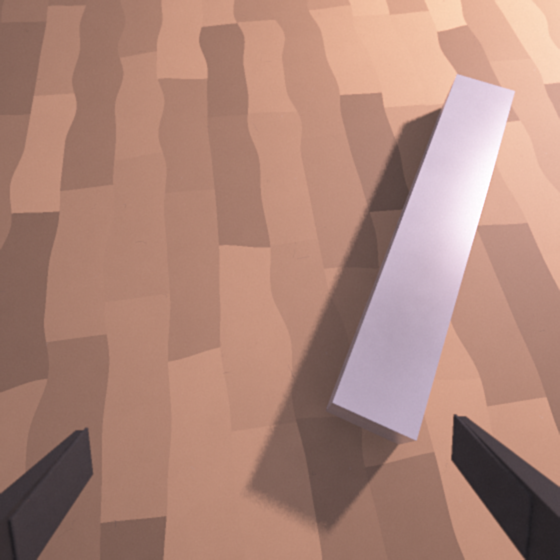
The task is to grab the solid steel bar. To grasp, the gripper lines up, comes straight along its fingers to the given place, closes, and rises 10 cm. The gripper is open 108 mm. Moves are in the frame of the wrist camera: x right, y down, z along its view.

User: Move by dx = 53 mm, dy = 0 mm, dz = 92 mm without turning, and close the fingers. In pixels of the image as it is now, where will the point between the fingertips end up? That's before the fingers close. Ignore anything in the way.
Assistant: (377, 372)

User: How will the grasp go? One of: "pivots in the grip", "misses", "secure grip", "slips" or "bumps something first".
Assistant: pivots in the grip
